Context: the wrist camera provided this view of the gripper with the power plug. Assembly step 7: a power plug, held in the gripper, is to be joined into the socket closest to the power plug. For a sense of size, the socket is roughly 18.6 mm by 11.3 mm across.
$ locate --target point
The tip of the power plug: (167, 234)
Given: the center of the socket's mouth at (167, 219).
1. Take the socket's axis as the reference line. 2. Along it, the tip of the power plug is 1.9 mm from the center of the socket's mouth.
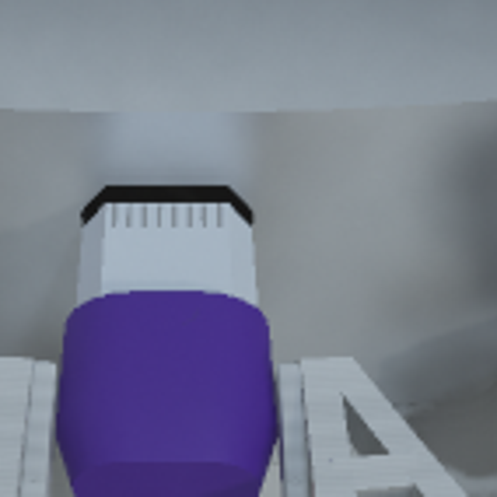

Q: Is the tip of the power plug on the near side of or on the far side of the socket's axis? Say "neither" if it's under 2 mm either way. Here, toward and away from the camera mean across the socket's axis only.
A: neither
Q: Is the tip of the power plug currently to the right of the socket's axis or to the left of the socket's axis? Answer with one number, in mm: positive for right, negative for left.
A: 0.0
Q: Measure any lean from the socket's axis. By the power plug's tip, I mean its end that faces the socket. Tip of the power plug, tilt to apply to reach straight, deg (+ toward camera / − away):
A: 3.5°
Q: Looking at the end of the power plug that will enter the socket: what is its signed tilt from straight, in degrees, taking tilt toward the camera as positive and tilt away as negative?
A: -3.5°
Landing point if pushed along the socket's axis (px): (167, 221)
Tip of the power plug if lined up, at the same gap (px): (167, 232)
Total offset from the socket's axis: 0.3 mm
